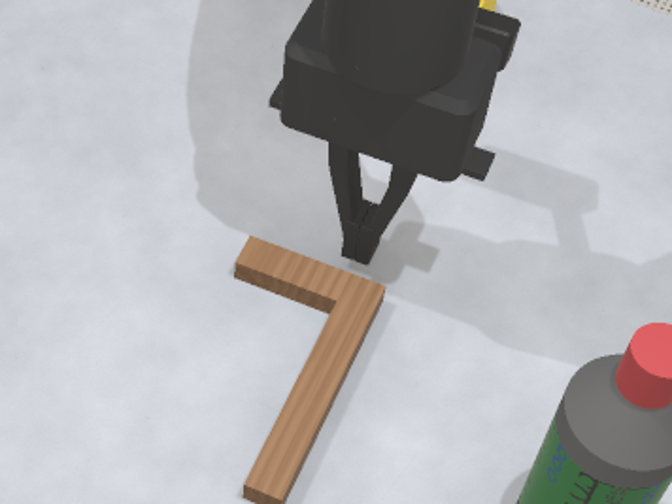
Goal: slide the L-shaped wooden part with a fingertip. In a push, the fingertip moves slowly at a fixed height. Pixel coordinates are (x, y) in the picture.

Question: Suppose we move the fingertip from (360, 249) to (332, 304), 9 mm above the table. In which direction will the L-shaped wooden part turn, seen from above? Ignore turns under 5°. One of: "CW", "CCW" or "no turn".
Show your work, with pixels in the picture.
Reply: In the picture, it goes mostly down.
The center of mass is at (309, 353).
The push's line passes through the center of mass.
Pushing down, through the center of mass, slides it with almost no turn.
Answer: no turn
